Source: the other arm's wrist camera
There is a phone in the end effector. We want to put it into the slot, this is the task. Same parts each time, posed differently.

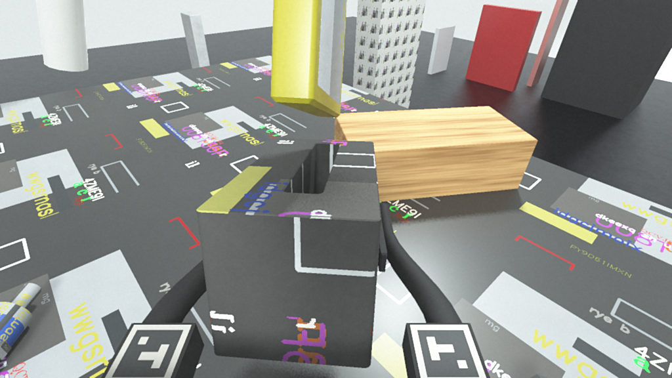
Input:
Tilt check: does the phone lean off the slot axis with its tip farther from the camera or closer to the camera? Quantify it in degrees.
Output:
Closer, 9.9 deg

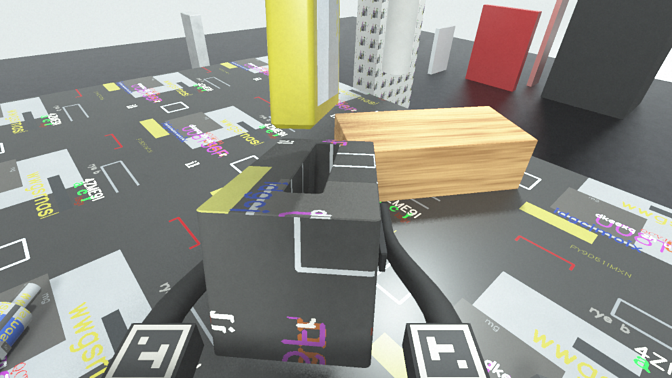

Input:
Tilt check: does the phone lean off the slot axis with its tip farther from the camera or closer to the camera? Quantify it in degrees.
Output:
Closer, 0.5 deg

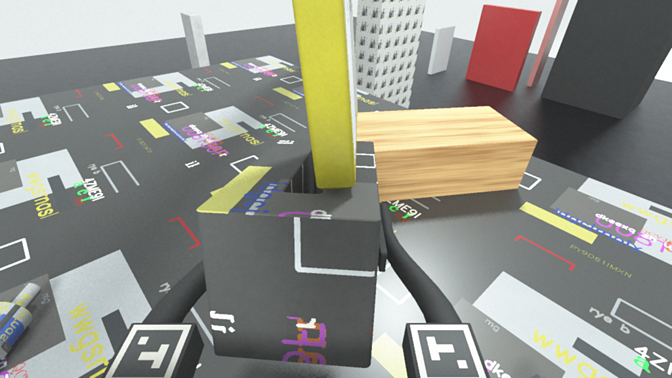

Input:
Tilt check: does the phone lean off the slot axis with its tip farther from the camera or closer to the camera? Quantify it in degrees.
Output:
Farther, 11.8 deg

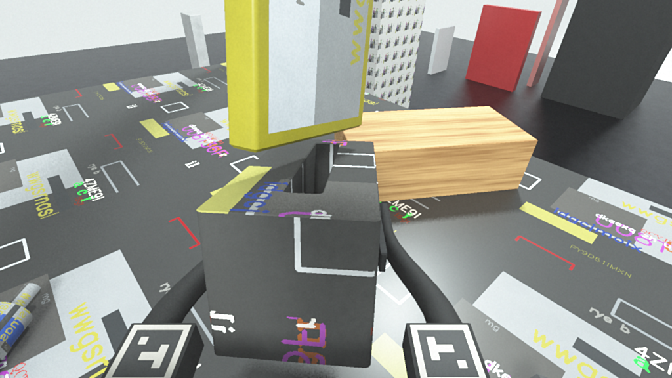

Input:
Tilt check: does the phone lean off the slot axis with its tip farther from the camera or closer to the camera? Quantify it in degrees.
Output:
Farther, 0.4 deg

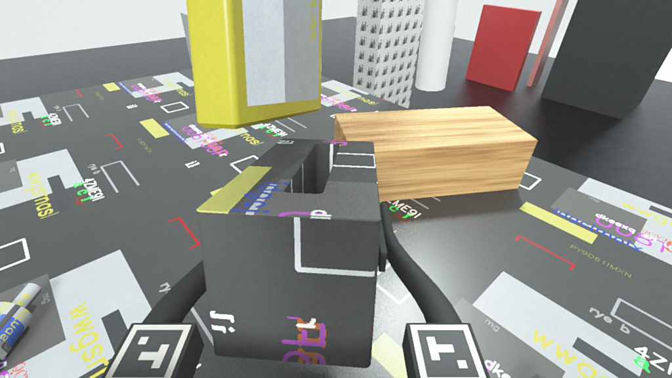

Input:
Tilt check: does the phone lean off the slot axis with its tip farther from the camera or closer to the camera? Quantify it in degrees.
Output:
Closer, 2.5 deg

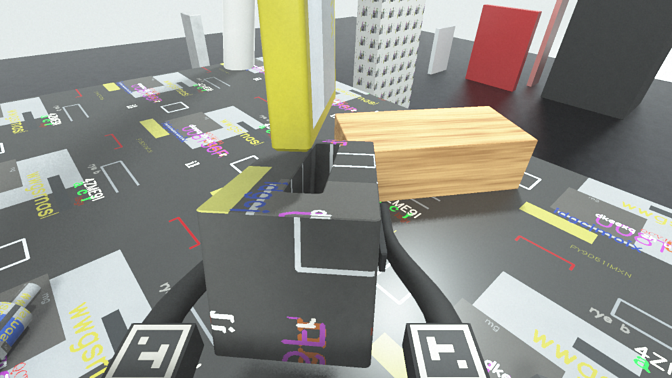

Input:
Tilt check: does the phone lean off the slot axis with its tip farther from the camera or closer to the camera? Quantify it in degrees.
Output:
Farther, 7.2 deg

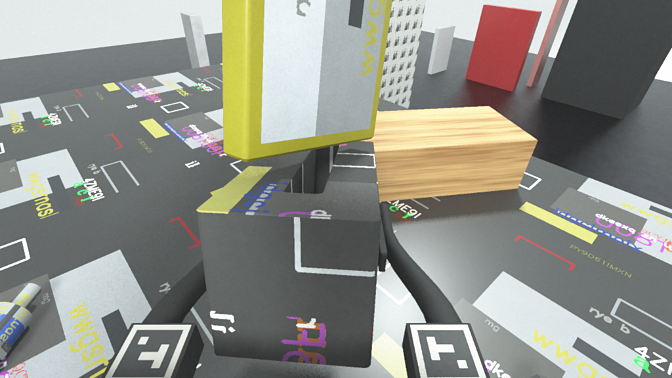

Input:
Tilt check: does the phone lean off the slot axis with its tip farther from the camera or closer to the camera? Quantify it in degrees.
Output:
Farther, 0.5 deg

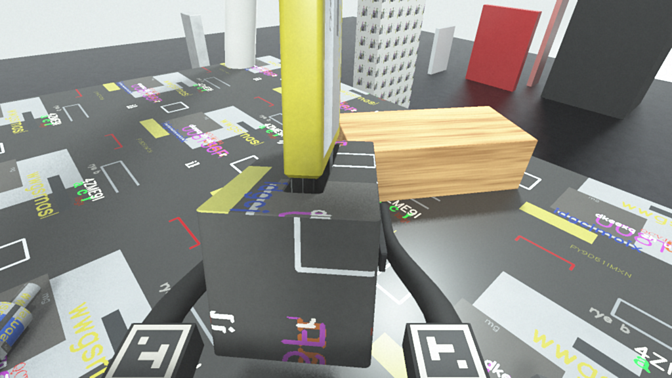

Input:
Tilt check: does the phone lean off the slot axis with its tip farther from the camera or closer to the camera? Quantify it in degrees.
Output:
0.0 deg
